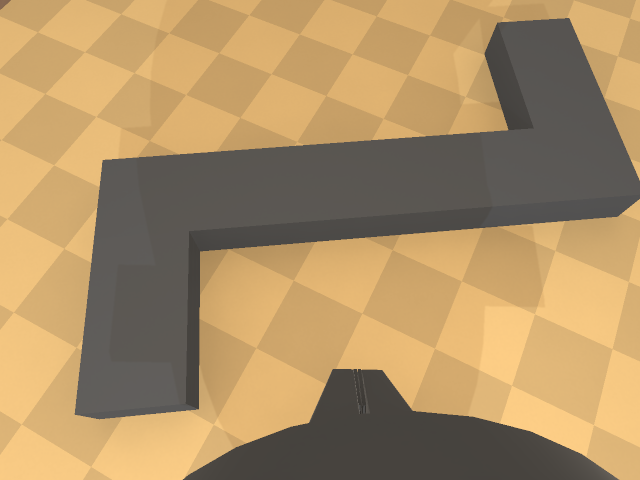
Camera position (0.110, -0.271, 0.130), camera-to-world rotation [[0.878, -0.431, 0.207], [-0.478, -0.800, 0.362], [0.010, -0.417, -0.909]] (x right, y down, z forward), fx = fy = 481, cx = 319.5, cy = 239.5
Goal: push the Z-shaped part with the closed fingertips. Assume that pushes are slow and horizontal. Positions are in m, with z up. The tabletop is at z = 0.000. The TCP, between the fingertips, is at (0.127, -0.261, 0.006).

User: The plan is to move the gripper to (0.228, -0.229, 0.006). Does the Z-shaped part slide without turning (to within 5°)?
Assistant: No.

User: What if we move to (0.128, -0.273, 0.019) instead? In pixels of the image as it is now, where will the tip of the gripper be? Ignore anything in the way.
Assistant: (393, 421)

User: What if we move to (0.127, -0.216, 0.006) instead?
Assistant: (275, 237)
